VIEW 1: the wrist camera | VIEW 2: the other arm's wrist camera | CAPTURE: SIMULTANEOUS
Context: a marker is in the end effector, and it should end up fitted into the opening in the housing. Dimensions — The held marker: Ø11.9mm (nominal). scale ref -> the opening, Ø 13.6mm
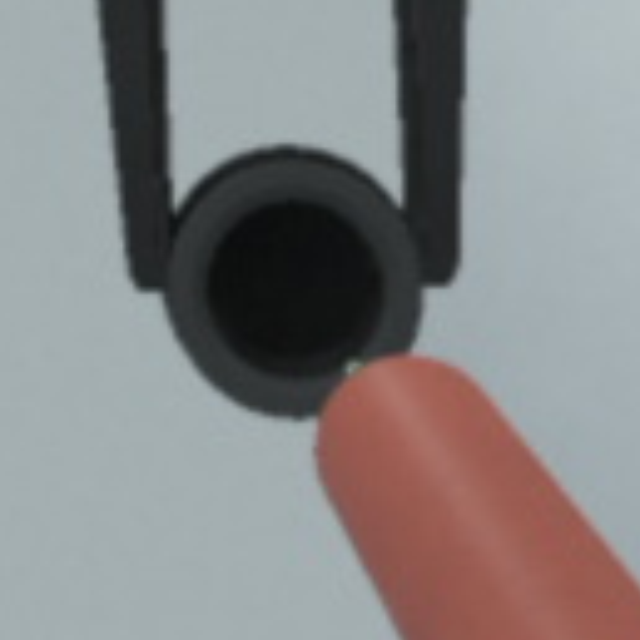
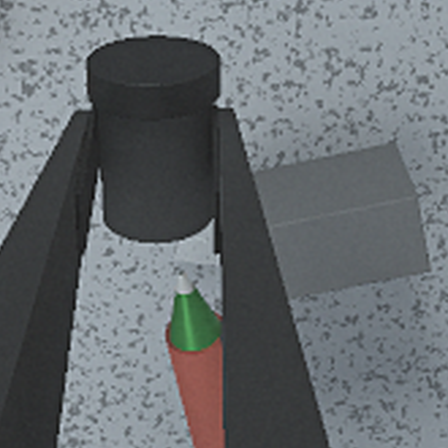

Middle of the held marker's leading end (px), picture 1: (356, 369)
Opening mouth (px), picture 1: (295, 290)
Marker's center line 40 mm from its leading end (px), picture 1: (510, 605)
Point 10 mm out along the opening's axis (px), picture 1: (298, 297)
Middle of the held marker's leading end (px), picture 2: (181, 272)
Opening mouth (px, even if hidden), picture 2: (158, 216)
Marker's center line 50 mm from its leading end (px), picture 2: (221, 439)
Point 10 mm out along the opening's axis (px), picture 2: (159, 265)
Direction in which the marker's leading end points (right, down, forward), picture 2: [-0.14, -0.79, -0.59]
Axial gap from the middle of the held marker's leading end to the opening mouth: 14.6 mm
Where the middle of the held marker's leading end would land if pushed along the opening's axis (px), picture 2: (180, 203)
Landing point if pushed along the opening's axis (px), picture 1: (348, 353)

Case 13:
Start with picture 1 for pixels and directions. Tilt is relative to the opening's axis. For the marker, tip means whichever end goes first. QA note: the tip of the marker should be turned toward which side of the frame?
Right

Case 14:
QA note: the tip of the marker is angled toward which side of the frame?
Left

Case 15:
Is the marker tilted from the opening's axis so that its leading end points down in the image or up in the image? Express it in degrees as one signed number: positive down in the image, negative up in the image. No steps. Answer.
-12.7

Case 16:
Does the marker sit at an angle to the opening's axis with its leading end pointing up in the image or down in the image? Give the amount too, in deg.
Up, 12.7°

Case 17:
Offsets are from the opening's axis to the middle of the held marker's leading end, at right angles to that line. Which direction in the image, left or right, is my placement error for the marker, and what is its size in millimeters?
Right, 3.8 mm

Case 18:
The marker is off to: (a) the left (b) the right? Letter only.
b

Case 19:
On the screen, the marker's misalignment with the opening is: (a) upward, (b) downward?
(b) downward

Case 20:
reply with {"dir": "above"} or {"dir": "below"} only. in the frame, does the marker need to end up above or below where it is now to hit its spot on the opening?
{"dir": "above"}

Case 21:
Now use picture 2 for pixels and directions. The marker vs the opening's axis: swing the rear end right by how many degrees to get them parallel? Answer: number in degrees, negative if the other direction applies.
-8.8

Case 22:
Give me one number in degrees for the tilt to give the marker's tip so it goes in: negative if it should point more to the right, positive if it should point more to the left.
-8.8°
